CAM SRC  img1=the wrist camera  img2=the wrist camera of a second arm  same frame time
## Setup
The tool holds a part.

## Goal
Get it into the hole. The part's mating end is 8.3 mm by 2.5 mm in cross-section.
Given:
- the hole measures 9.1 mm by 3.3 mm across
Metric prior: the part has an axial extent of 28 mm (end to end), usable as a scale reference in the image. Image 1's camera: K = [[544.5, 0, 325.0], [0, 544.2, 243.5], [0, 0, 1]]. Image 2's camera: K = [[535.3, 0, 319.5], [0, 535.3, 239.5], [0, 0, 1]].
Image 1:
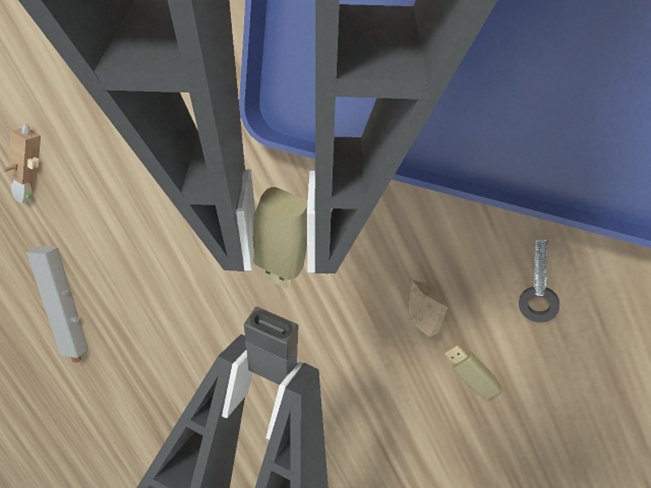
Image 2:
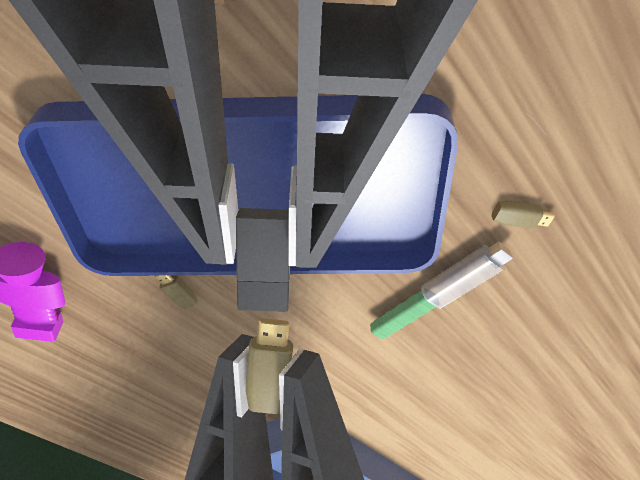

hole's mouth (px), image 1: (271, 324)
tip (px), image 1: (276, 279)
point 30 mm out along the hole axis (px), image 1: (268, 245)
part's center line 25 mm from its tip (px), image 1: (282, 211)
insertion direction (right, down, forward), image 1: [-0.06, 0.65, 0.76]
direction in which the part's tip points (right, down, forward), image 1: [-0.12, 0.62, 0.78]
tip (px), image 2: (274, 321)
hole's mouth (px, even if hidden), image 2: (263, 305)
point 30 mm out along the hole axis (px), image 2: (263, 403)
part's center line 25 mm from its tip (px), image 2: (266, 397)
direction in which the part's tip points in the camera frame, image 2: [0.12, -0.92, -0.38]
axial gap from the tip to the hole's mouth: 9 mm
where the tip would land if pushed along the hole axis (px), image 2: (274, 292)
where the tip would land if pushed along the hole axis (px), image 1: (276, 300)
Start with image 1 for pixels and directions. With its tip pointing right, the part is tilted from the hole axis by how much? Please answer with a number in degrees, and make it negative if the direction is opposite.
-4
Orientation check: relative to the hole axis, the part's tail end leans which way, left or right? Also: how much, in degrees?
right, 4°
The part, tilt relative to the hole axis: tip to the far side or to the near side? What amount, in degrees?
far side, 2°
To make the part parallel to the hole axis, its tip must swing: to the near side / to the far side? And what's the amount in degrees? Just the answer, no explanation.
near side, 2°
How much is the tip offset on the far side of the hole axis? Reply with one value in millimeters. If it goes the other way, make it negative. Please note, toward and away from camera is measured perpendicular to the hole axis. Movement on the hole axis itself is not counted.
7
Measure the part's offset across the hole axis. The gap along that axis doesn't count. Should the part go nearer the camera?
Yes
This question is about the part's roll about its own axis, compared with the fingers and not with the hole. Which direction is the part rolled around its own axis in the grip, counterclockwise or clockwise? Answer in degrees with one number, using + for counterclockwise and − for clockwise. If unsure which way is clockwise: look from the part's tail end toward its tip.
-23
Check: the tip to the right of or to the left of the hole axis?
right
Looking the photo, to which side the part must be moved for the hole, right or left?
Left
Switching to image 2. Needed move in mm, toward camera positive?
7 mm
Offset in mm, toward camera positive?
-7 mm
